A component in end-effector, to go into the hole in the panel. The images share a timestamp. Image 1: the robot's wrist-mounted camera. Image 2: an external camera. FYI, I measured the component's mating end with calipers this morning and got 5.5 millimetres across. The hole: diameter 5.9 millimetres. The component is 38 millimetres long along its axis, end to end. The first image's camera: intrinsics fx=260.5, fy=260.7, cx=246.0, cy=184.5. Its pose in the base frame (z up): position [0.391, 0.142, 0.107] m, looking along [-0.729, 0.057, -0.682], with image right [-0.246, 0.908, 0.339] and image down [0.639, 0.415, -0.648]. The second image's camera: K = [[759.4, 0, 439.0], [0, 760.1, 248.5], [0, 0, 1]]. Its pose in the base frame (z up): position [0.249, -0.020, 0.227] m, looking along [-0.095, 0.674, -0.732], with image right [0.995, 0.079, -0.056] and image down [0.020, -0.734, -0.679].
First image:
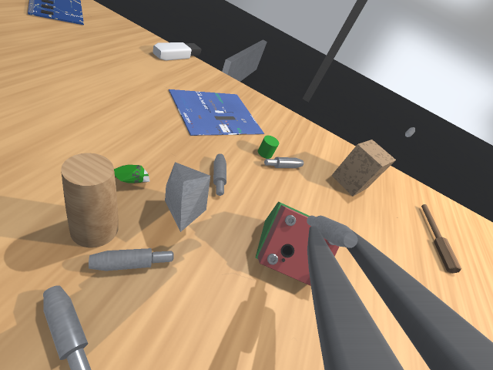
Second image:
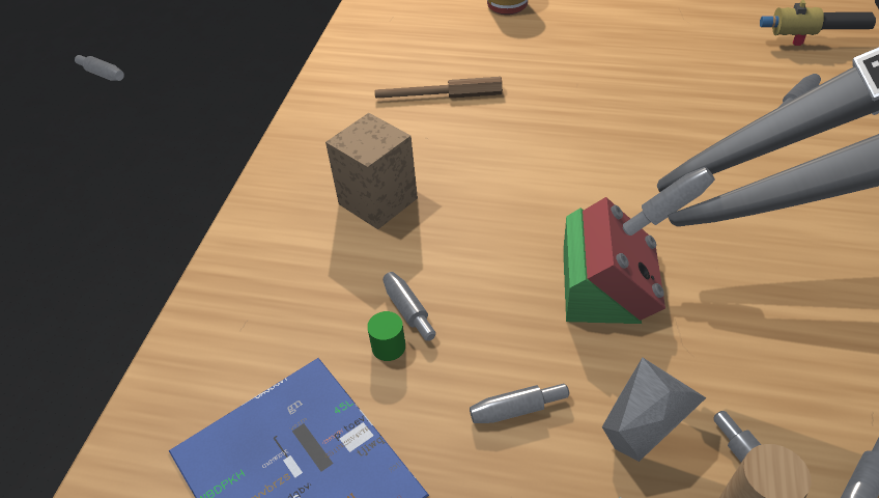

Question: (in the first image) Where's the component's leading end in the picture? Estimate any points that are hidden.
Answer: (311, 220)

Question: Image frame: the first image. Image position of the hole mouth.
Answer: (287, 250)

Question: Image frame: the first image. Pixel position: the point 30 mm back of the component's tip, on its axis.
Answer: (340, 235)

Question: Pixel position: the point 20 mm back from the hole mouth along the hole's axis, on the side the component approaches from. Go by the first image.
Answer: (296, 262)

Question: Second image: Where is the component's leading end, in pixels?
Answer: (625, 230)

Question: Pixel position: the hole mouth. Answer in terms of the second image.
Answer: (644, 270)

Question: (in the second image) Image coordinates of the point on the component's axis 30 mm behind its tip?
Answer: (691, 185)

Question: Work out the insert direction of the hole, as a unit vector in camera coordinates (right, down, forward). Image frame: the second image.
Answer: [-0.69, 0.45, 0.57]

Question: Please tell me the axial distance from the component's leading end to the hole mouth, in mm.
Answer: 6.9 mm

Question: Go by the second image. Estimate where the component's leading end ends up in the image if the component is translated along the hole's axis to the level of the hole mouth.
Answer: (611, 238)

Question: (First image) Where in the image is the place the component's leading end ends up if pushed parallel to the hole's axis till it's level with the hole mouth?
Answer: (307, 218)

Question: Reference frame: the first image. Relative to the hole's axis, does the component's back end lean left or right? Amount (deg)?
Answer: right, 6.9°

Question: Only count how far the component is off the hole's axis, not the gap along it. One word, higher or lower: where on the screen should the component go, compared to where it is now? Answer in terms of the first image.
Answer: lower

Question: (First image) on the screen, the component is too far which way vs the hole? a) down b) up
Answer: b

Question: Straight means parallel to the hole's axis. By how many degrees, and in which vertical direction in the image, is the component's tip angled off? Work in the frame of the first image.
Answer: 2.8° up
